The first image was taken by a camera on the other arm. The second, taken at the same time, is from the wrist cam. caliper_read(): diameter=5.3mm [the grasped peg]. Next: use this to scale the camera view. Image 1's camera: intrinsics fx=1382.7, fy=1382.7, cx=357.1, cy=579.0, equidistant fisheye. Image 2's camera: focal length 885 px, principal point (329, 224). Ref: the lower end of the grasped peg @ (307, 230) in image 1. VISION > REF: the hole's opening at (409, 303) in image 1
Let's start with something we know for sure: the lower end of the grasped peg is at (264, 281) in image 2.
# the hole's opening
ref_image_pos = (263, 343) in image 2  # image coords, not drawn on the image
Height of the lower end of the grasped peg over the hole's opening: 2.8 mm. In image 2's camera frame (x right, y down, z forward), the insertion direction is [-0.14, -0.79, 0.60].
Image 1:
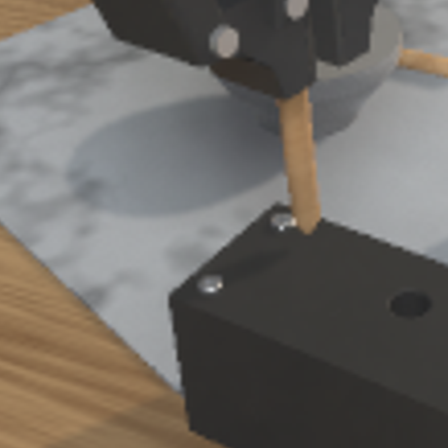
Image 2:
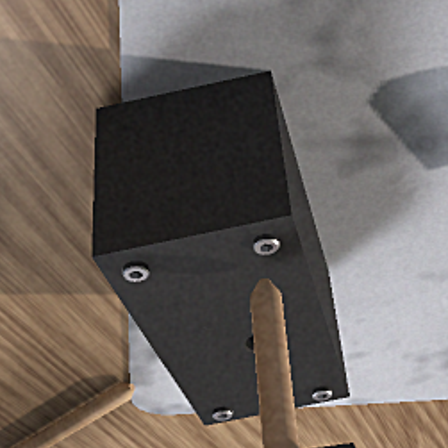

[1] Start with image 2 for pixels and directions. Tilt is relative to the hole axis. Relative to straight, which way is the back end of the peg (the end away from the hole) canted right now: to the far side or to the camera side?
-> Camera side

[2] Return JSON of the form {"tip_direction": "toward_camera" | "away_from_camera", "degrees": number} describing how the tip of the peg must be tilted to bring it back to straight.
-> {"tip_direction": "toward_camera", "degrees": 2}

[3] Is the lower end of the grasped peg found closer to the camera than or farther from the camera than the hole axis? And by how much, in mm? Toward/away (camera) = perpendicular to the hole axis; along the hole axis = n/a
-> Closer, 26 mm

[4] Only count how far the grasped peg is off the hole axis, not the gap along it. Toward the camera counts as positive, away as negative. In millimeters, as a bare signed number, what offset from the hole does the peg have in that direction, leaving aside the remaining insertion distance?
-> 26
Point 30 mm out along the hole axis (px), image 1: (409, 159)
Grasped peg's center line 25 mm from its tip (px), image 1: (294, 113)
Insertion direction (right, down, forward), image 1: [0.03, 0.63, 0.78]
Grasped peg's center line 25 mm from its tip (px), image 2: (277, 413)
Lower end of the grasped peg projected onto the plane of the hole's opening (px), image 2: (262, 268)
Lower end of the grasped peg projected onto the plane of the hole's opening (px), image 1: (308, 242)
